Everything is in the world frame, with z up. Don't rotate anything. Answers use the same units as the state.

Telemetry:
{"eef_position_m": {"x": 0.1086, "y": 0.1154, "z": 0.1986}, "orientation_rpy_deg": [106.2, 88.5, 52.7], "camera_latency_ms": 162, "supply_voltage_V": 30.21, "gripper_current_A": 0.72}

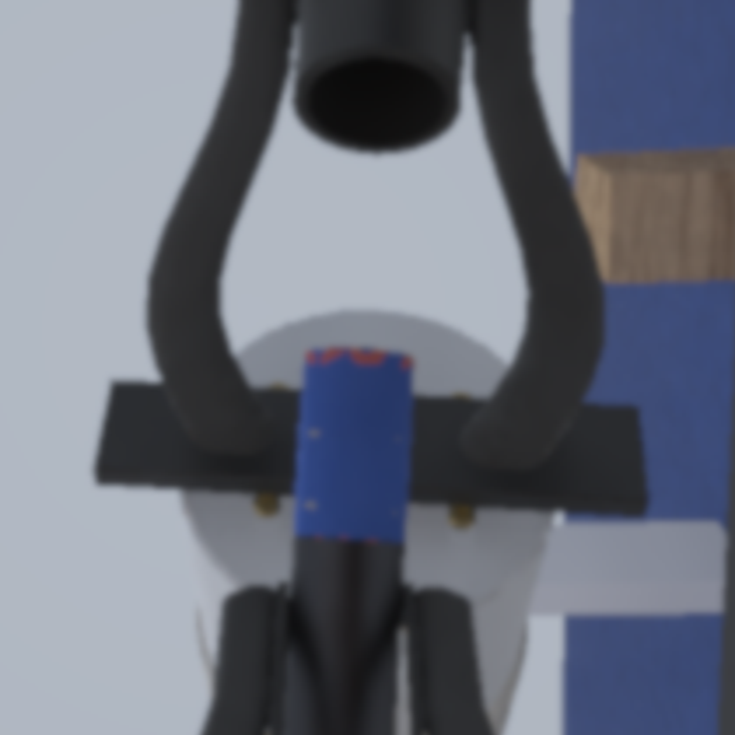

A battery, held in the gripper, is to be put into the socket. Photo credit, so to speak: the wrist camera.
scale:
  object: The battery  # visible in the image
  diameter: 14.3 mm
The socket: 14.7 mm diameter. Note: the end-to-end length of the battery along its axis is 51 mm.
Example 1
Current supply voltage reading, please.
30.21 V

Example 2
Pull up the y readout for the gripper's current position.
0.1154 m
